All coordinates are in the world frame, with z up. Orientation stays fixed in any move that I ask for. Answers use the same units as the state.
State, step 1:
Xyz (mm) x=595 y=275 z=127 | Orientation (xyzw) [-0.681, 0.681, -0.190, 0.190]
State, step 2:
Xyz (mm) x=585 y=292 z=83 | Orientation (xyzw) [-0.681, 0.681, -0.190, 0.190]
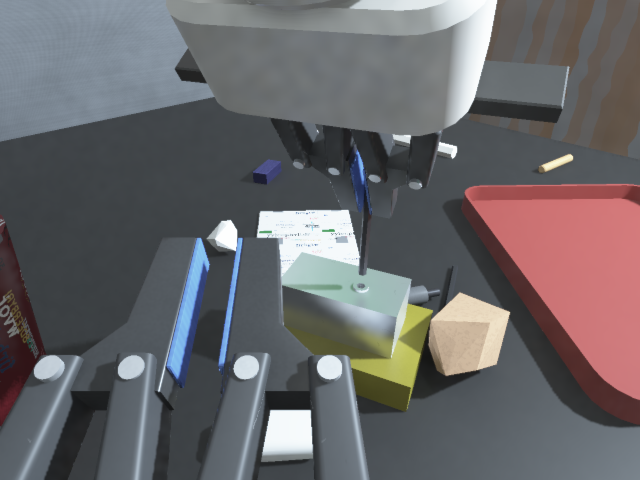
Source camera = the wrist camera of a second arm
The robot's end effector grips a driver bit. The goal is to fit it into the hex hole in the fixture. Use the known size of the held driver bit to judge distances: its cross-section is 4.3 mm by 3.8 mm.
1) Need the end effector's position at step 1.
x=595 y=275 z=127
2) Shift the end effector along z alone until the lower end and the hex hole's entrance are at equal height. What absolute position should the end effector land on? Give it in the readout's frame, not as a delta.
x=585 y=292 z=75
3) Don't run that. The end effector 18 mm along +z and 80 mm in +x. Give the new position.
x=665 y=292 z=101
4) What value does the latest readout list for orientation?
[-0.681, 0.681, -0.190, 0.190]
